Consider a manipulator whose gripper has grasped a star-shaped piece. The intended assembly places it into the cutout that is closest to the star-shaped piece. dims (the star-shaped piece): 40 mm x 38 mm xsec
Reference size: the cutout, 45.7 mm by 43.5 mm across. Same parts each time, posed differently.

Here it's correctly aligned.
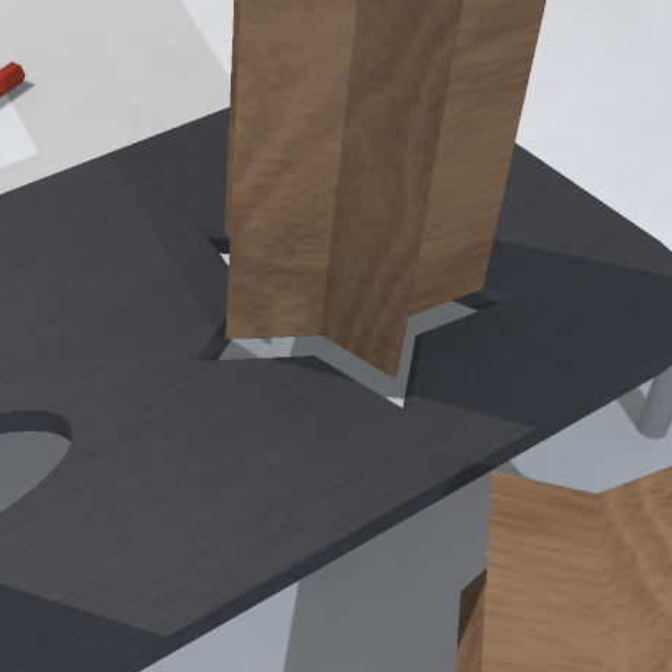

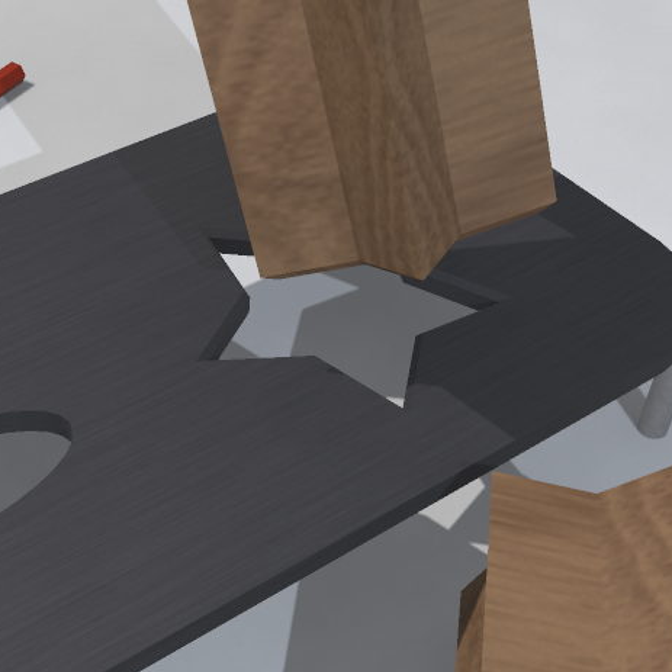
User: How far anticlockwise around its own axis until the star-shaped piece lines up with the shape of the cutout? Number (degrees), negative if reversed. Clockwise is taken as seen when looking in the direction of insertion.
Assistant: 14.7
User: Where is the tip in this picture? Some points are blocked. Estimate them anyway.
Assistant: (401, 231)
